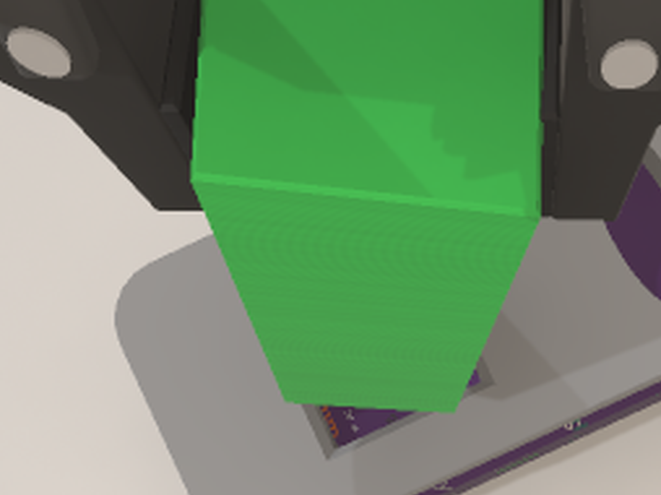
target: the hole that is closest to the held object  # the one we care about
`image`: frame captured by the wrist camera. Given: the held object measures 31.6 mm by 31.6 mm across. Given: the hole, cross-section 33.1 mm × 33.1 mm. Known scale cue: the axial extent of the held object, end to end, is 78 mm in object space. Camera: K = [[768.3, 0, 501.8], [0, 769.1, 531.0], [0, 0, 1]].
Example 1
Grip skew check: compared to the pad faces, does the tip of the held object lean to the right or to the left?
Left

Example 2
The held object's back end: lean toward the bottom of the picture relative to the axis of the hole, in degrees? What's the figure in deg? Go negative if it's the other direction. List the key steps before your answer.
Tip at (374, 328)
50 mm back along its center line: (376, 190)
If it were straight, that would be at (306, 219)
The difference has a component of 32.1 px toward the top of the picture
At about 7.82 px/mm, that's 32.1 / 7.82 = 4.1 mm
Its back end leans asin(4.1 / 50) = 5° that way, so its tip points toward the bottom of the picture
=> -5

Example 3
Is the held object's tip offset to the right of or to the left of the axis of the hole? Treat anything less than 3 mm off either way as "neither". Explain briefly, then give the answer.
Tip at (374, 328), hole at (372, 339)
Gap along the axis ≈ 6.7 mm
Pushed straight in, it lands at (380, 337)
Its miss has a component of 7.6 px to the right
Scale that way ≈ 4.98 px/mm
Offset = 7.6 / 4.98 = 1.5 mm
=> neither

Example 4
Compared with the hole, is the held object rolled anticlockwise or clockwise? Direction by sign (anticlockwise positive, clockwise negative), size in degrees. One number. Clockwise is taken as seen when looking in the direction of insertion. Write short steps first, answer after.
Across its tip, its midline runs from (292, 321) to (453, 334)
Matched to the hole, that would run from (299, 357) to (446, 299)
So it's rolled about 27° clockwise
=> -27

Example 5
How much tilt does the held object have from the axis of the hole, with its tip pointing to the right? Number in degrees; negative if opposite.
-10

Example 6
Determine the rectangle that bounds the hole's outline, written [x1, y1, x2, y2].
[263, 229, 482, 448]

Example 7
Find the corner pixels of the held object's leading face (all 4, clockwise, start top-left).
(296, 243), (456, 259), (451, 411), (288, 400)

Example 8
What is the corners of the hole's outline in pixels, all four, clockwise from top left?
(263, 299), (412, 229), (482, 379), (332, 448)

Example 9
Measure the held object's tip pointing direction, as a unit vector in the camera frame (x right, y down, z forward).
[-0.17, 0.09, 0.98]

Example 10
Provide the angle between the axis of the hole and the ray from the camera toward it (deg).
17 degrees
